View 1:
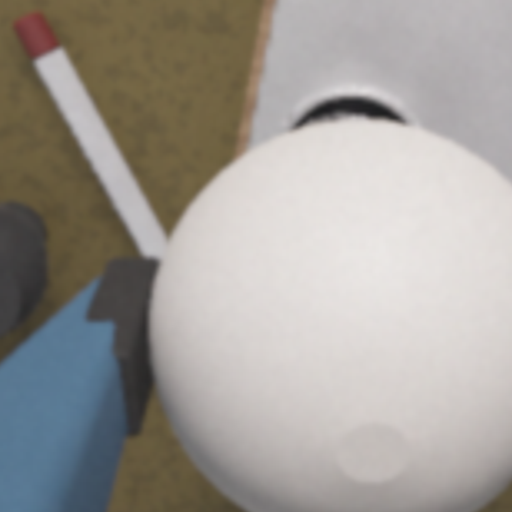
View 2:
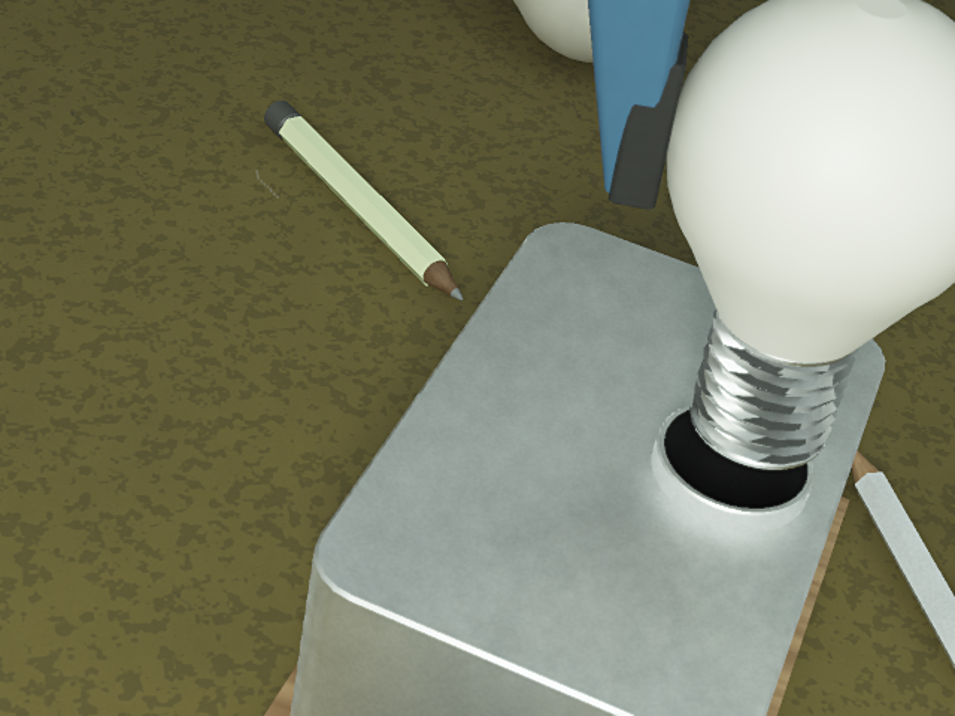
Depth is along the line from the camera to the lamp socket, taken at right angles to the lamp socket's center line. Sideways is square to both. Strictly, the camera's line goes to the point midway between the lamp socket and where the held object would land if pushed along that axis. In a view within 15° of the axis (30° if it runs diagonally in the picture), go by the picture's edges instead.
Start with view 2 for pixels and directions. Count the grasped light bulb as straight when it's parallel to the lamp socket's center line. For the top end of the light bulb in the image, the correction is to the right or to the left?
right
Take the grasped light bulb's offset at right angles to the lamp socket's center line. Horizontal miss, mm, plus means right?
1.8 mm
